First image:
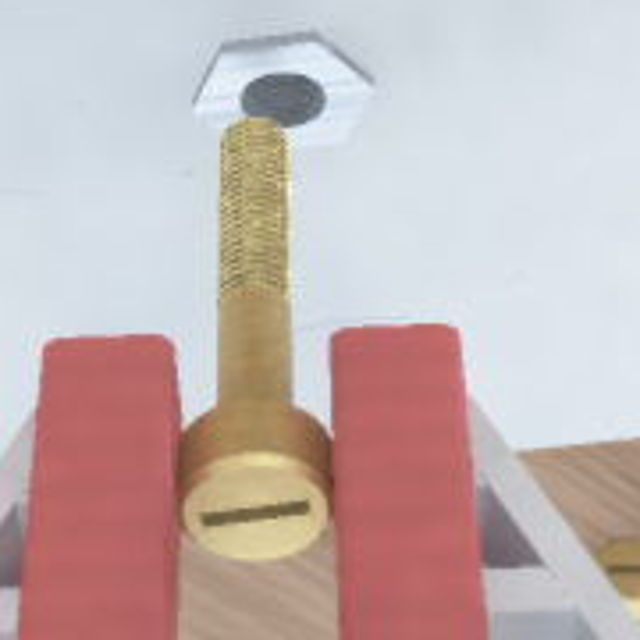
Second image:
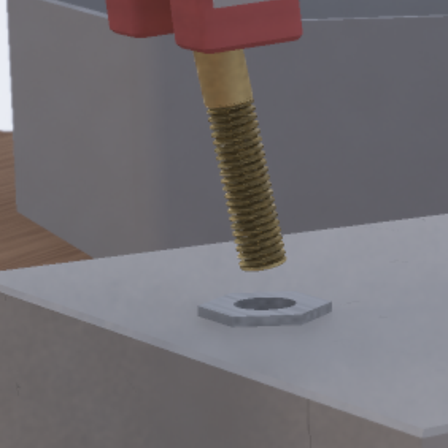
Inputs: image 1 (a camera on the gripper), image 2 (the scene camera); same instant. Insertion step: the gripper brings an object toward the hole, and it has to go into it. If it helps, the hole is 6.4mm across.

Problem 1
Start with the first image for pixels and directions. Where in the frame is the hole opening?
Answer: [283, 100]
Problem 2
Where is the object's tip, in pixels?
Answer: [253, 141]
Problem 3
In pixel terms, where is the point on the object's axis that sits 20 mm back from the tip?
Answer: [254, 343]
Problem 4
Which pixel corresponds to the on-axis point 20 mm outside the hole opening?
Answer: [287, 328]
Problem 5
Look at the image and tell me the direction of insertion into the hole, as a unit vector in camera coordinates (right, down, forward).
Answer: [-0.04, -0.75, 0.66]
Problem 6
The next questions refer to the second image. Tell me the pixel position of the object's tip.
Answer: [263, 264]
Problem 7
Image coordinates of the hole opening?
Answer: [265, 303]
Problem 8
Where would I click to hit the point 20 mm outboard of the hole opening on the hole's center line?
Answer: [259, 111]
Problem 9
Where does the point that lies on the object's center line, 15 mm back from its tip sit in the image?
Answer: [233, 123]
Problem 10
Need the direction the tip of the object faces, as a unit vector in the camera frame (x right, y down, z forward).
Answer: [0.14, 0.94, 0.30]
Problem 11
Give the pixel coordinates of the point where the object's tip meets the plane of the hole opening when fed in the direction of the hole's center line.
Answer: [264, 308]
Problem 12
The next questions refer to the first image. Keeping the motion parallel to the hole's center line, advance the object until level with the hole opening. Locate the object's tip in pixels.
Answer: [253, 93]
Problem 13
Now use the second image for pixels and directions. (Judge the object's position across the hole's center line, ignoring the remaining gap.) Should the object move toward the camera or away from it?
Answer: away
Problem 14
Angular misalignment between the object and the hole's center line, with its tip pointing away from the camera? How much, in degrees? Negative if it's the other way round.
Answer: 4
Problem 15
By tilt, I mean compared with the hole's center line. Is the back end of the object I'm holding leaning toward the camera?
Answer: Yes.
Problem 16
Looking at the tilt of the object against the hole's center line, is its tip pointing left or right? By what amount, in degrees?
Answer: right, 10°
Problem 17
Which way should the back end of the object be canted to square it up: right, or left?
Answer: It should be canted right.
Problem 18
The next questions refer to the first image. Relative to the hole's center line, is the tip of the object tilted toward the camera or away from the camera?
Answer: away
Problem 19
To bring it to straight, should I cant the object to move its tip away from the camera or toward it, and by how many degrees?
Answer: Tip toward the camera, 11°
